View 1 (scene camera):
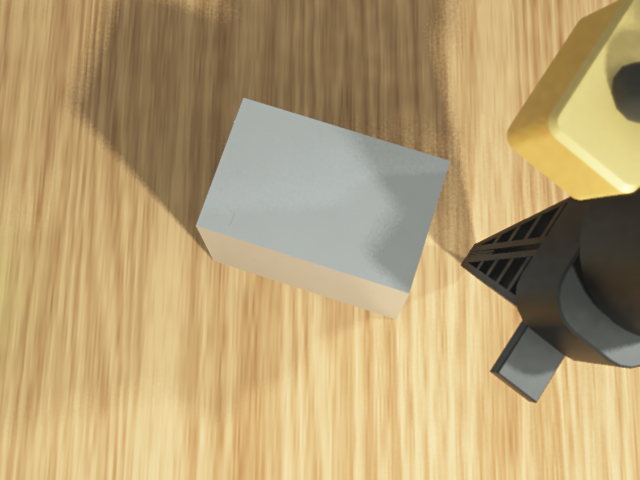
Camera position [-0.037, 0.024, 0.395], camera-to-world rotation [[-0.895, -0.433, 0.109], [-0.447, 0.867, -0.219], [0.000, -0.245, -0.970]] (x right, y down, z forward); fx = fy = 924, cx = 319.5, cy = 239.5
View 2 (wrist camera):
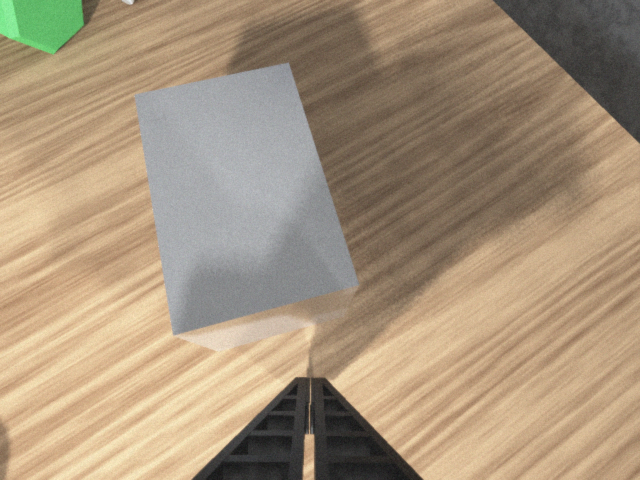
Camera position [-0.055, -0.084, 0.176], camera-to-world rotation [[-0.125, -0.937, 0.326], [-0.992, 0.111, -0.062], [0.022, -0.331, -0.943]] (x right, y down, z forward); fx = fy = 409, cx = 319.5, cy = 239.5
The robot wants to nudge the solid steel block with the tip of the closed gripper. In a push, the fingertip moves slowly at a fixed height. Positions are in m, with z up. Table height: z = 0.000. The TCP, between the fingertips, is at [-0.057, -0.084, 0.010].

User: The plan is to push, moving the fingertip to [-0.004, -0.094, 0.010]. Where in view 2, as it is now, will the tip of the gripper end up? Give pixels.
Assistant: [317, 255]

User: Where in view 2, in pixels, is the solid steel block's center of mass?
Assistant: [250, 218]

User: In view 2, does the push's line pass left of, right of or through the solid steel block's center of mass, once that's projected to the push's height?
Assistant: Right of it

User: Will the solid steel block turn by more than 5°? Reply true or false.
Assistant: true

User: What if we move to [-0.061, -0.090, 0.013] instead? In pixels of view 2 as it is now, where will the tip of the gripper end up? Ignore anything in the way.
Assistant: [326, 398]
